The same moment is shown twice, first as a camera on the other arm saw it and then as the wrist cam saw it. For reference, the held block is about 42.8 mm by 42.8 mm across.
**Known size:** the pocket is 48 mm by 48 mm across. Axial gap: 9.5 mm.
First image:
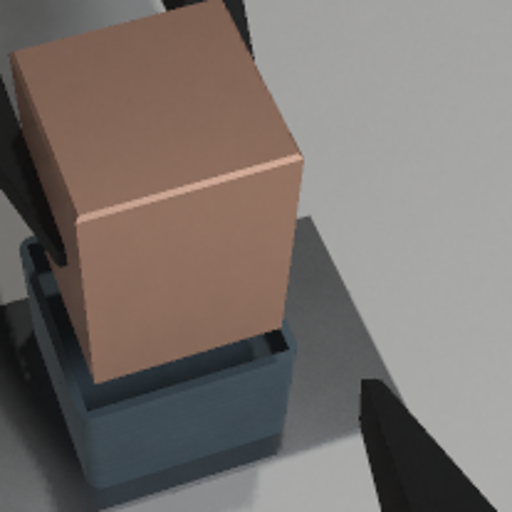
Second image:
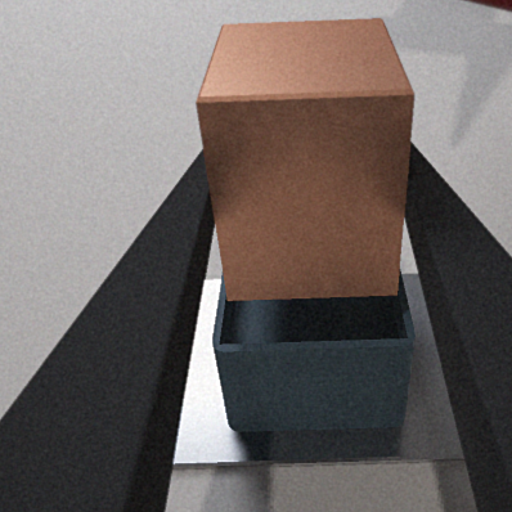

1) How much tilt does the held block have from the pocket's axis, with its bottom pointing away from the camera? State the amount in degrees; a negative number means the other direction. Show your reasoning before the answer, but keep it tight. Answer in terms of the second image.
If it were straight, the held block would be seen about 47° from end-on
It's seen about 47° from end-on
Its top leans 47 - 47 = 0°
Final answer: 0
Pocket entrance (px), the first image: (154, 296)
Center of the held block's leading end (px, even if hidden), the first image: (156, 280)
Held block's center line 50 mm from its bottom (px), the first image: (152, 131)
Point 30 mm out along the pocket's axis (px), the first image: (152, 217)
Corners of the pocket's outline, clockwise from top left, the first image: (26, 245), (216, 191), (289, 349), (87, 411)
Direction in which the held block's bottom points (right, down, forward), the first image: [0.02, 0.48, 0.88]
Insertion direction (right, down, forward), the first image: [0.02, 0.48, 0.88]
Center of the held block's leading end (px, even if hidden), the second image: (310, 240)
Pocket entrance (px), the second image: (310, 270)
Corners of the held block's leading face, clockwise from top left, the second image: (244, 198), (372, 193), (393, 295), (231, 300)
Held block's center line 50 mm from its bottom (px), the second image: (304, 84)
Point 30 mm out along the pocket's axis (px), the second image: (307, 189)
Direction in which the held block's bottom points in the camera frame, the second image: [0.04, 0.85, 0.52]
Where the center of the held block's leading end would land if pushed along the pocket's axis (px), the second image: (311, 264)
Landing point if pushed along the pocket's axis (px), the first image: (157, 304)
